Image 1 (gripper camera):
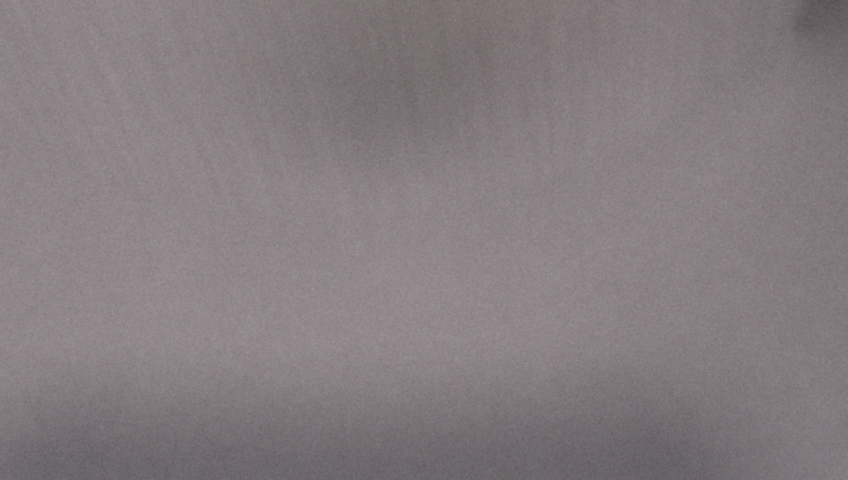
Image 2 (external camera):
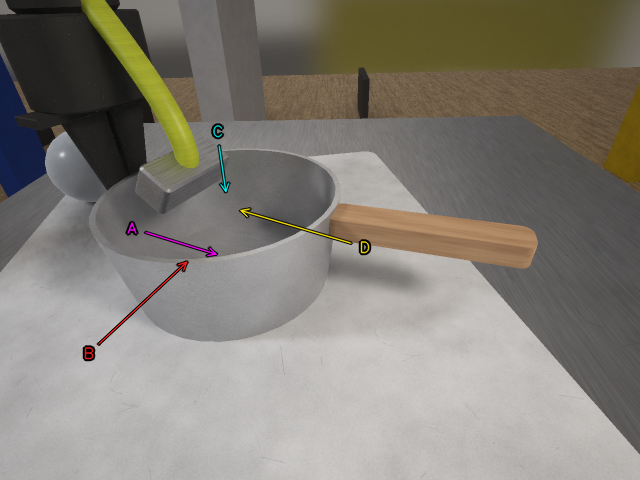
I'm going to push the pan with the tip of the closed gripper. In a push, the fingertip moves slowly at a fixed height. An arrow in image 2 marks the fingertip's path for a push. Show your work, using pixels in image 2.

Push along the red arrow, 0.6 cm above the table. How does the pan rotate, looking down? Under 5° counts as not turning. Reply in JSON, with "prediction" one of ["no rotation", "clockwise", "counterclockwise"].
Center of mass: (239, 244)
Path: (98, 344) to (186, 262)
Looking along the push, its line passes 4.4 cm left of the center of mass.
Pushing on the left turns it clockwise.
Answer: {"prediction": "clockwise"}
